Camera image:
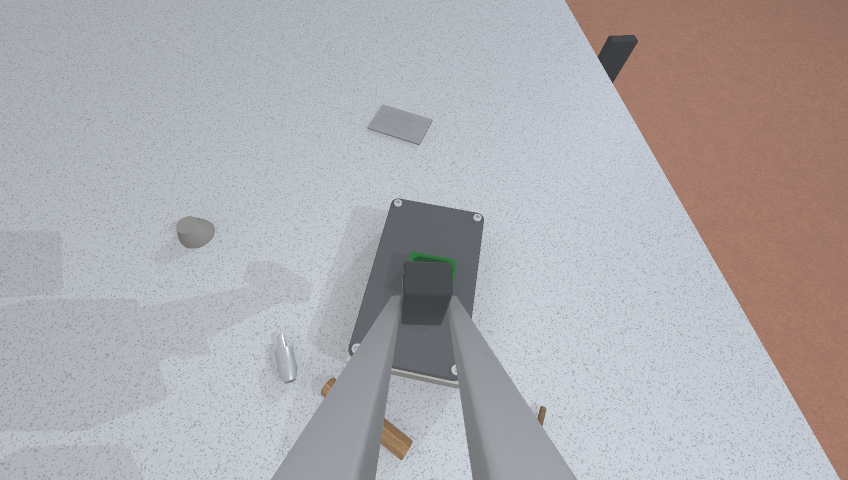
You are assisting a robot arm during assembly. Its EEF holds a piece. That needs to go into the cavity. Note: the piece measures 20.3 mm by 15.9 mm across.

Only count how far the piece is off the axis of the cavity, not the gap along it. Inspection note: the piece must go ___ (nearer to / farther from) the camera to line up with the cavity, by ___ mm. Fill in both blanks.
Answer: Farther from, 36.5 mm
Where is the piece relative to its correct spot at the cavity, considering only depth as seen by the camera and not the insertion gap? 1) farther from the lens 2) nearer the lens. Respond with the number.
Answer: 2
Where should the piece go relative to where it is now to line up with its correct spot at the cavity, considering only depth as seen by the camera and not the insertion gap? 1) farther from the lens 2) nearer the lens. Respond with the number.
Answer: 1
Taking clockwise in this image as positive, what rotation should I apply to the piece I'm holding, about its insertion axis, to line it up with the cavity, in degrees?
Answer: +11°
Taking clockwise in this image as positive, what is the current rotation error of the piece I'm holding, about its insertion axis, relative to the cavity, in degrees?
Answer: -11°
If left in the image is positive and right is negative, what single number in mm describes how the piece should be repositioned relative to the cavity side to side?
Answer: -1.9 mm
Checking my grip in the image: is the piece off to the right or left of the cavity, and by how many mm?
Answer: Left, 1.9 mm
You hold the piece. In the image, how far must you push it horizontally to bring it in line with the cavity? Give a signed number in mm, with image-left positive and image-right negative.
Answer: -1.9 mm
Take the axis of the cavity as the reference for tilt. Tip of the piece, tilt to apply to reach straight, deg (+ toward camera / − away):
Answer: -9°
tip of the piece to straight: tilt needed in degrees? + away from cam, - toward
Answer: +9°
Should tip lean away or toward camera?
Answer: away
